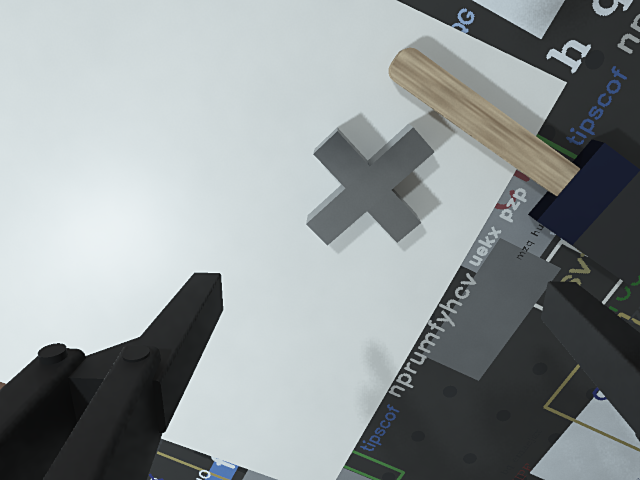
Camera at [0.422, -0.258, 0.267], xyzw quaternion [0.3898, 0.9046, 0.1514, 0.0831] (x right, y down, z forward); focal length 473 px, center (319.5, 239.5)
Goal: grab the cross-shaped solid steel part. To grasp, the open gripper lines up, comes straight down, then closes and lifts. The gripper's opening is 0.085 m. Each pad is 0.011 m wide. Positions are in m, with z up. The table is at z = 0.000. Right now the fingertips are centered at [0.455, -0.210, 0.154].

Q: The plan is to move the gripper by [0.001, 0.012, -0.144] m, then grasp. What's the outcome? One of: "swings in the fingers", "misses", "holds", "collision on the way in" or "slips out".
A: holds
